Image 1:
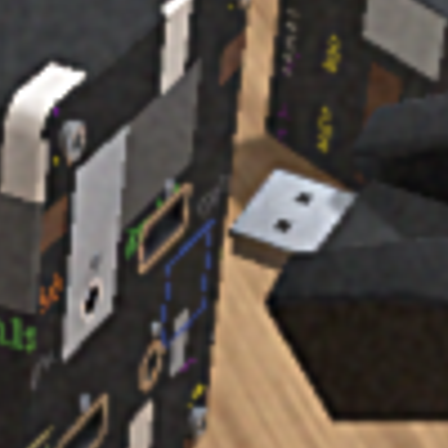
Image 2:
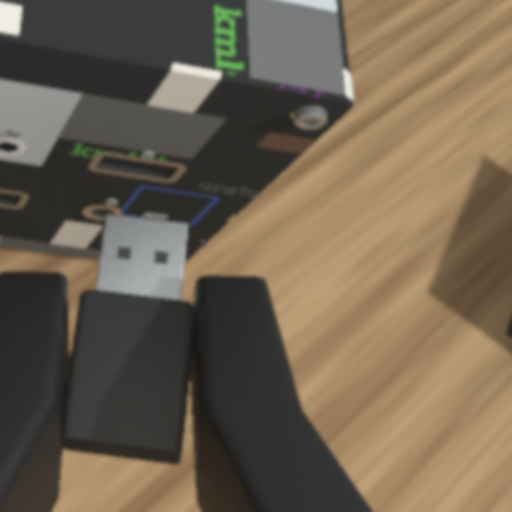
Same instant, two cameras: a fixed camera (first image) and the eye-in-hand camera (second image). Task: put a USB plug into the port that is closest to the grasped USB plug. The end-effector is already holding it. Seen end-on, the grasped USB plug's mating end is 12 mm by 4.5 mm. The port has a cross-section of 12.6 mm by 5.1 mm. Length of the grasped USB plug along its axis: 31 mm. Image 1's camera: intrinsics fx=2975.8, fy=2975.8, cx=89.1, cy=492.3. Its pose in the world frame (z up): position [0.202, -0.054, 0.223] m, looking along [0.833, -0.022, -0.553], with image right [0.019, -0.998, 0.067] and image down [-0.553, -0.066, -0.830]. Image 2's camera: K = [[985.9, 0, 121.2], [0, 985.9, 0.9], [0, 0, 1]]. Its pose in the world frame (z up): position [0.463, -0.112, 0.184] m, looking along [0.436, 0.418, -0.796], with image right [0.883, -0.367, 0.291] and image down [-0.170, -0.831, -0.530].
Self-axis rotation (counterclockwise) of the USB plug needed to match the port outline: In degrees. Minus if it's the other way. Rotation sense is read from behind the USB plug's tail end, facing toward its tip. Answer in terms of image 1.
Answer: -17
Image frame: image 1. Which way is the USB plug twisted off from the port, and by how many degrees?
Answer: Counterclockwise, 17°
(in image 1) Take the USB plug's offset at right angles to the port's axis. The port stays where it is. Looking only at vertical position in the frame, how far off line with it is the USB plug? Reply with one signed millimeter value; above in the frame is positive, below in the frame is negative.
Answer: +4.9 mm
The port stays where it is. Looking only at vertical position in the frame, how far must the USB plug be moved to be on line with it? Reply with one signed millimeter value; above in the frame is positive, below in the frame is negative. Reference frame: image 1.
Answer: -4.9 mm
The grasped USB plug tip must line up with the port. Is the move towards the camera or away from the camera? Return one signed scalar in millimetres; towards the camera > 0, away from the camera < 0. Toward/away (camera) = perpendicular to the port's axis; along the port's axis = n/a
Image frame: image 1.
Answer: -3.0
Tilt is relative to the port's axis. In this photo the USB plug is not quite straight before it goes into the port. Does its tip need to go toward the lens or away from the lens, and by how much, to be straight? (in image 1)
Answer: Toward the lens, 5°
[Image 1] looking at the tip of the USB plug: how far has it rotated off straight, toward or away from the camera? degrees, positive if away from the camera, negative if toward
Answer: +5°
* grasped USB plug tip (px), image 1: [252, 211]
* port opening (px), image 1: [163, 228]
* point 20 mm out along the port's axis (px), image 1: [312, 270]
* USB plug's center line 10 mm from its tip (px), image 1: [325, 236]
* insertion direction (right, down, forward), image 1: [-0.90, -0.29, 0.32]
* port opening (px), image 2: [137, 167]
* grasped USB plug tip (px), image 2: [146, 223]
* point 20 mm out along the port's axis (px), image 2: [134, 293]
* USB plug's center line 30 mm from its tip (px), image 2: [121, 441]
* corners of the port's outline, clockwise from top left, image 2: [103, 154], [180, 167], [169, 179], [94, 168]
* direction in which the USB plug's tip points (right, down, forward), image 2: [0.12, -0.81, 0.58]
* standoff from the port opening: 11.5 mm
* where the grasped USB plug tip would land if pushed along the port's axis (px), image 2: [147, 152]
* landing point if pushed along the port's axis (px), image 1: [167, 187]
